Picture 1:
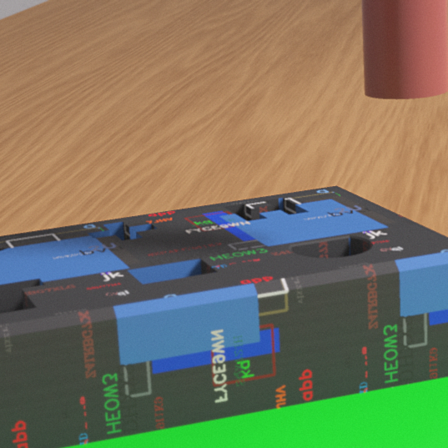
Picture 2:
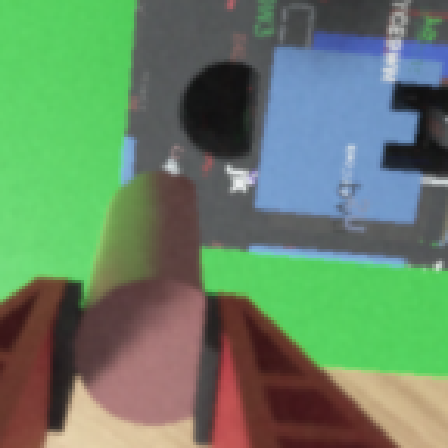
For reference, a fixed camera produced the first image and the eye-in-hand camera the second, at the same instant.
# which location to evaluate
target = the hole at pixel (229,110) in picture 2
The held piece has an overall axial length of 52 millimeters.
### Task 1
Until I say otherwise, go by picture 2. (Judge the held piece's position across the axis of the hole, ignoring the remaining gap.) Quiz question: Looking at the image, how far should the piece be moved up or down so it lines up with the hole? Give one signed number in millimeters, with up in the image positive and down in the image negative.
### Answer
+12 mm
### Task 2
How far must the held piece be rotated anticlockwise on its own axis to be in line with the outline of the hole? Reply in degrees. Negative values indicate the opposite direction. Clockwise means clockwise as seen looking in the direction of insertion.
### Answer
0.0
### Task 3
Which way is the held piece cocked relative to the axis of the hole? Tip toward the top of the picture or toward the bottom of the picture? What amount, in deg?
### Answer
0.2° down
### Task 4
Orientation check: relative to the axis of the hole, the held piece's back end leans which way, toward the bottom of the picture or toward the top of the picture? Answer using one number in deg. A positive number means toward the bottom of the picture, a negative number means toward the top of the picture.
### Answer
-0.2
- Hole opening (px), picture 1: (330, 245)
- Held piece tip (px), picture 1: (406, 91)
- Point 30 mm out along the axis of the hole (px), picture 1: (325, 108)
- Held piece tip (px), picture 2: (160, 224)
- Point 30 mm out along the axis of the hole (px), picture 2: (238, 142)
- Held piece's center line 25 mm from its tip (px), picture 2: (157, 274)
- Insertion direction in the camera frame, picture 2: [-0.01, -0.36, 0.93]
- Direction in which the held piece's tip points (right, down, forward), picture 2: [-0.01, -0.36, 0.93]
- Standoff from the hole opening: 33 mm
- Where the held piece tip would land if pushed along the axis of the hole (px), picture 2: (162, 176)
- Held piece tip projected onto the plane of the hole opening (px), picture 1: (409, 249)
